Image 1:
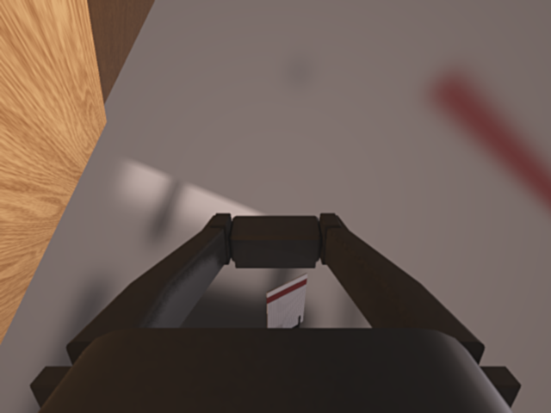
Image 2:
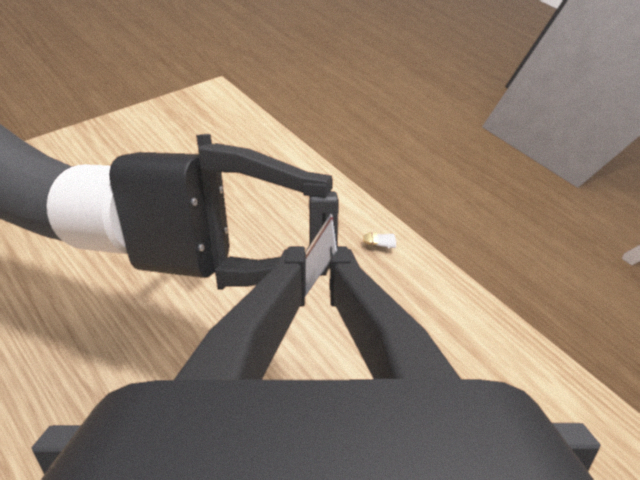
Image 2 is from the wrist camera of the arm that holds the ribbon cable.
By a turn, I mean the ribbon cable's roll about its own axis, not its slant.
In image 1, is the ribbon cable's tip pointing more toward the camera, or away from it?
Toward
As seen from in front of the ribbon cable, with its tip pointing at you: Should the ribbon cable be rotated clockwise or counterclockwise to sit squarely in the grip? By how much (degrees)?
31° clockwise
